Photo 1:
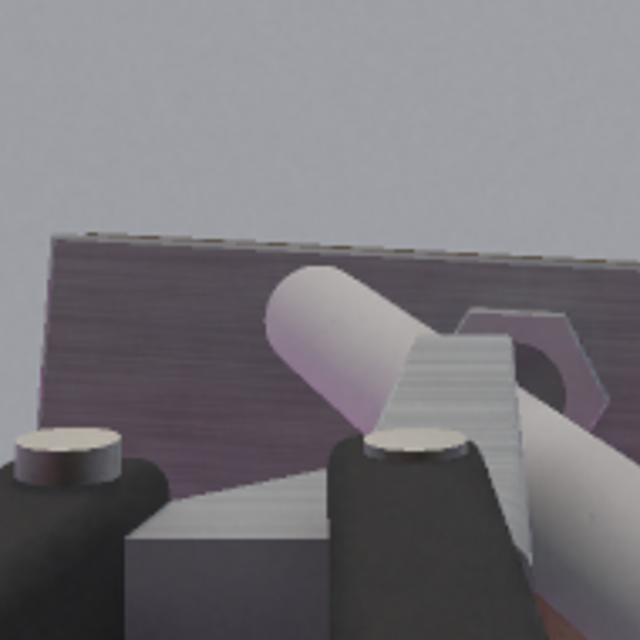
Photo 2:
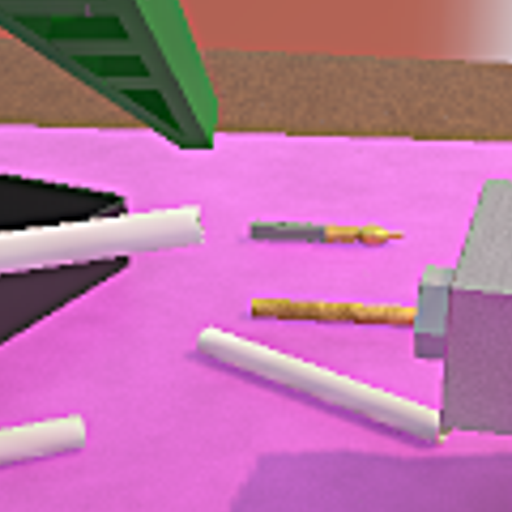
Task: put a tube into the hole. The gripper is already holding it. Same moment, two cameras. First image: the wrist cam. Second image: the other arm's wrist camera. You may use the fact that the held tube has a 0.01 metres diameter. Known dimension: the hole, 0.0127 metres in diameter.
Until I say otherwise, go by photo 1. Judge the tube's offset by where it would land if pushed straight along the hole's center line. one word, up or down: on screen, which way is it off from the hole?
up
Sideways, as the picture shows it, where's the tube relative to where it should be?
Too far left
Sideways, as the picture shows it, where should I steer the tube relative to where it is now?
Further right
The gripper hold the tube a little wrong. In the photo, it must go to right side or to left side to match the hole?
Right side
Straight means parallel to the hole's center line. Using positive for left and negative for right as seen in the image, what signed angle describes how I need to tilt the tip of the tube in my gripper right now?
-20°
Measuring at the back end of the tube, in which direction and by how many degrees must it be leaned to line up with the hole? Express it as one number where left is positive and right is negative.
+20°
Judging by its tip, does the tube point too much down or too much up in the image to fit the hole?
up
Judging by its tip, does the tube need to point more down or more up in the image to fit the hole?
down
